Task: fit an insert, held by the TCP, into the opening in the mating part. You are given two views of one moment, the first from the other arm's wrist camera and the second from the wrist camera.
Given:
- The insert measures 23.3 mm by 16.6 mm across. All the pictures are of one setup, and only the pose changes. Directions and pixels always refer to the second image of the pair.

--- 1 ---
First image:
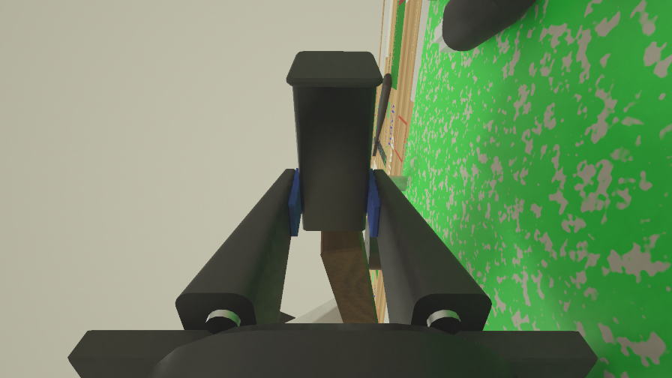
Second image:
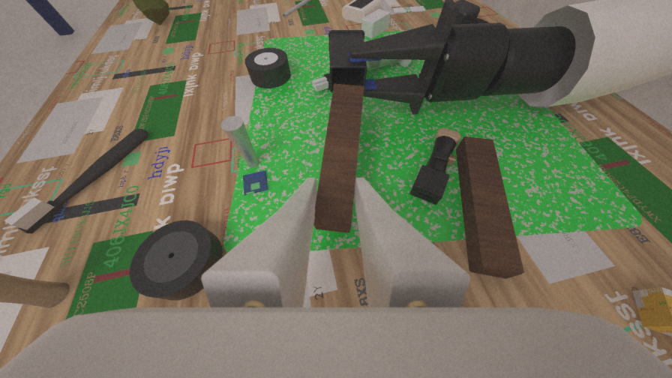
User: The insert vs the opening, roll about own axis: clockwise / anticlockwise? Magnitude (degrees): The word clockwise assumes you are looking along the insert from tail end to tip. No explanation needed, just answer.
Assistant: 0°

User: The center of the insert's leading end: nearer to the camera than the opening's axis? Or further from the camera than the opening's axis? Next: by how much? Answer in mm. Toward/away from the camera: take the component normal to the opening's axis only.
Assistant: Further, 3 mm

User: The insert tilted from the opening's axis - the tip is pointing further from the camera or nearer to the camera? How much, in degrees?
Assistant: Nearer, 9°

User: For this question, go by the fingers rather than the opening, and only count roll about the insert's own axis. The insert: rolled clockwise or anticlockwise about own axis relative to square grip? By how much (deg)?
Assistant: Anticlockwise, 1°

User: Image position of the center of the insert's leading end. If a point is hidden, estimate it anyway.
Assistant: [348, 92]

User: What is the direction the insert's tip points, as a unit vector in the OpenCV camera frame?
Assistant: [0.12, -0.93, 0.34]

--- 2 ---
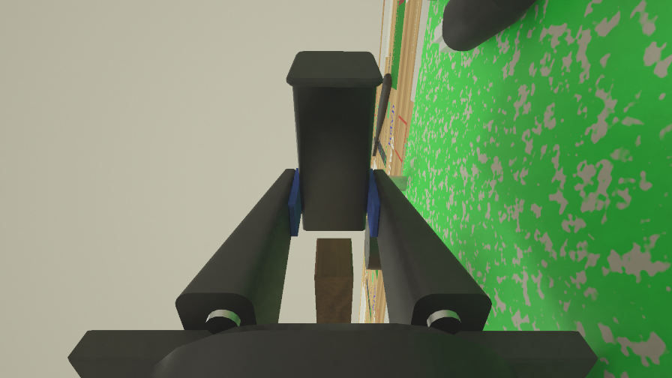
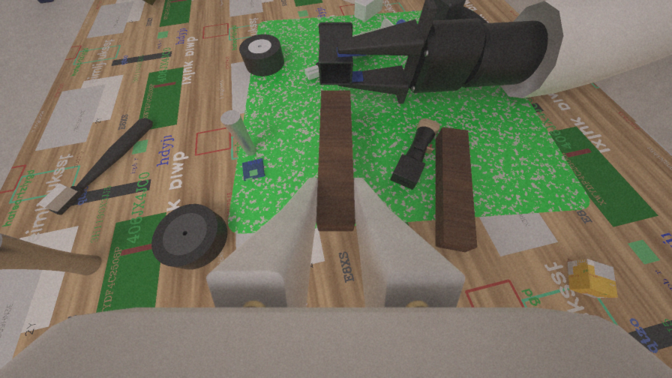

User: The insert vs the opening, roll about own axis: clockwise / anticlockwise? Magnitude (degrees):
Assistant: 0°

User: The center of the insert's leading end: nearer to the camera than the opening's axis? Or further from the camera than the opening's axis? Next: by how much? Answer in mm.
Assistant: 0 mm

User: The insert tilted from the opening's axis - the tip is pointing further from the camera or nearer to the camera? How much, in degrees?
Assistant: 0°

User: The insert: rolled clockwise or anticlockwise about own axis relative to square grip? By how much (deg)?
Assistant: 0°

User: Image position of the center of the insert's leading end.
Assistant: [335, 97]

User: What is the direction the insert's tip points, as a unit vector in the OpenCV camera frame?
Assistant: [0.00, -0.91, 0.42]
